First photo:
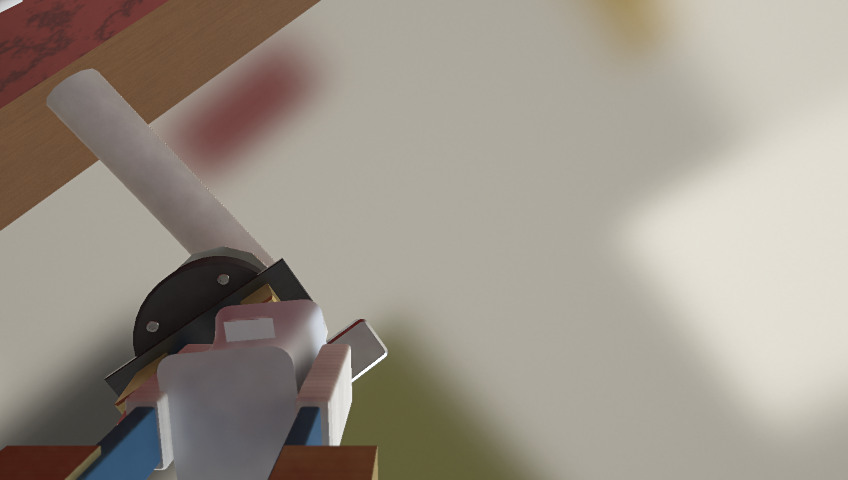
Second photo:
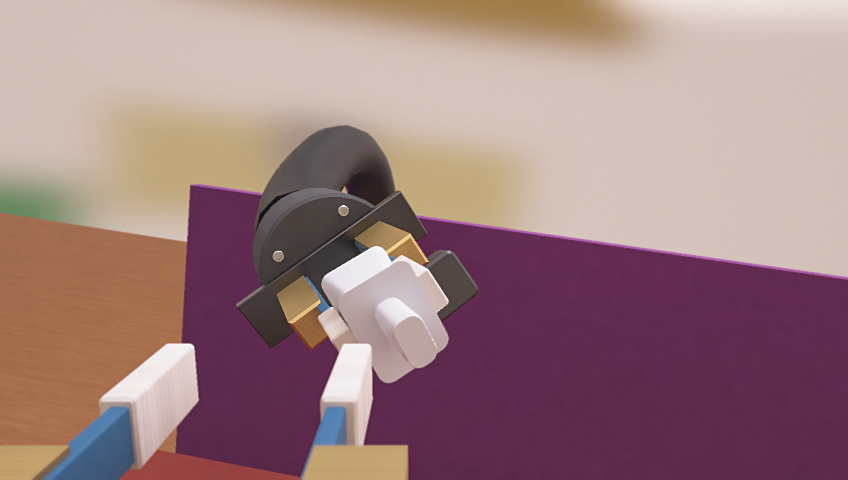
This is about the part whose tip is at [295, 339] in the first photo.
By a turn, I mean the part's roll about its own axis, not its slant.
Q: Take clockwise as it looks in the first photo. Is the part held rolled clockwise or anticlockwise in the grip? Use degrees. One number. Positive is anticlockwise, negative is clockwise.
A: 5
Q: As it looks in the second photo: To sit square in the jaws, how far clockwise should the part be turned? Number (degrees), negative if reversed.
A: -5
